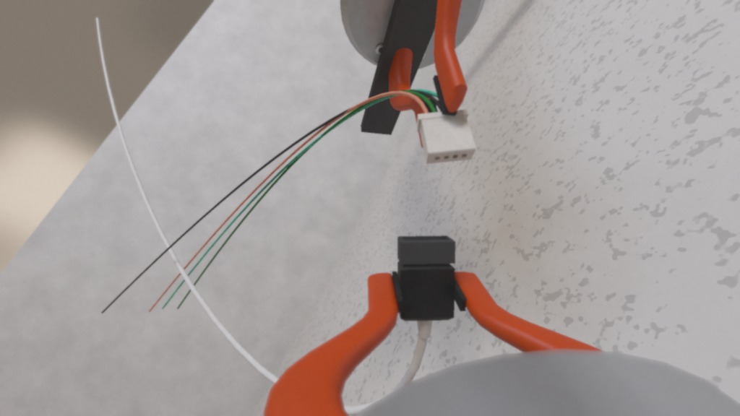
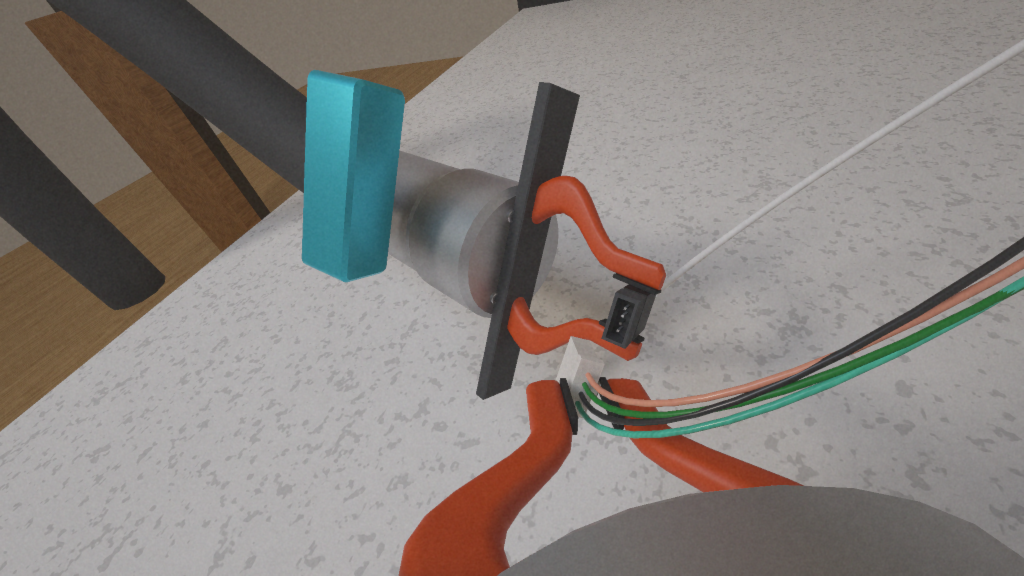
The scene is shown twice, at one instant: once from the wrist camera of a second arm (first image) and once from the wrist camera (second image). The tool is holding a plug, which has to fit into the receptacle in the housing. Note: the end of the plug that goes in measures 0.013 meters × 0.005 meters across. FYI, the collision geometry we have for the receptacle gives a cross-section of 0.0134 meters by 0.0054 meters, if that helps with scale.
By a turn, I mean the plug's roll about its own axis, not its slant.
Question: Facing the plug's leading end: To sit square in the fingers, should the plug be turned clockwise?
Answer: yes
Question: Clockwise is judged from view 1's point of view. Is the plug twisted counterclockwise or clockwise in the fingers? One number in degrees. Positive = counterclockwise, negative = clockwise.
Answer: +16
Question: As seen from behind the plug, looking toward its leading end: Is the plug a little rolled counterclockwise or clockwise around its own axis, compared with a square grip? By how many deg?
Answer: clockwise, 16°
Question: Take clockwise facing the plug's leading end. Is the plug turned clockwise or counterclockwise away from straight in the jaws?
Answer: counterclockwise
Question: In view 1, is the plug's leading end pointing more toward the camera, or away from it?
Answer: toward
